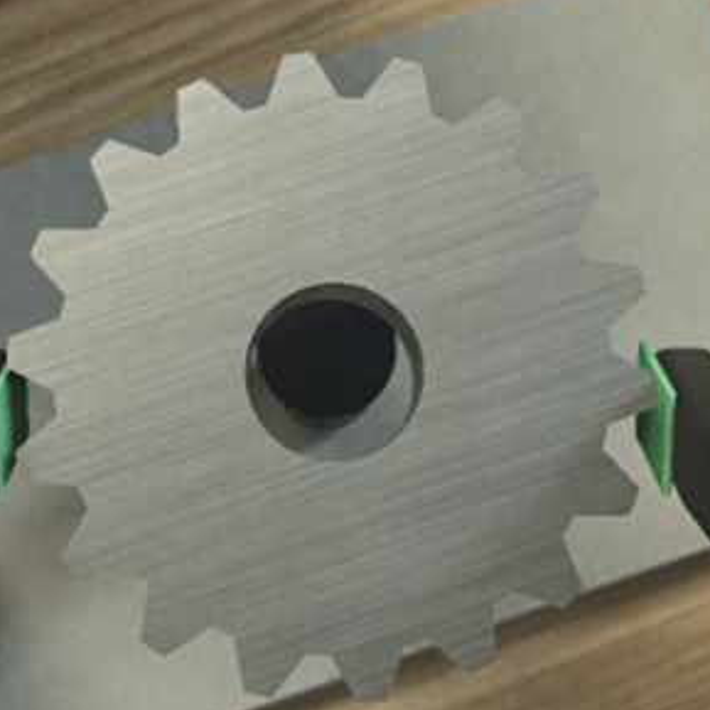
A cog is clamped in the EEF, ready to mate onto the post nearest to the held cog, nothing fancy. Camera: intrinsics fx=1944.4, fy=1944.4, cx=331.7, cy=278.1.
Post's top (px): (326, 348)
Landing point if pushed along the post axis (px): (328, 389)
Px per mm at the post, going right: 10.8
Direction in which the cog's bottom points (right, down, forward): [-0.03, 0.11, 0.99]
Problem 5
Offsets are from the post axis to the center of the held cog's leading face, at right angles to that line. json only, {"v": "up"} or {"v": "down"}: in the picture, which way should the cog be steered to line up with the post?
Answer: {"v": "up"}
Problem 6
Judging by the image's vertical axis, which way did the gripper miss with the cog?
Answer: Down
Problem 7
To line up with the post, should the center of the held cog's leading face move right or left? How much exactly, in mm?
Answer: 0.2 mm left
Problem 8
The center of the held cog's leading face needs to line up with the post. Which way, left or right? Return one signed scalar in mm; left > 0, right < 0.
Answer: 0.2
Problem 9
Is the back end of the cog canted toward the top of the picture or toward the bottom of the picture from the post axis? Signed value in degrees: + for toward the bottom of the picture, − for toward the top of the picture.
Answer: -1
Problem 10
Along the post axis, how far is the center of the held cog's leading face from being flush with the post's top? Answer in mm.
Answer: Hard to tell from nearly end-on: about 2 to 21 mm. A side view would help.
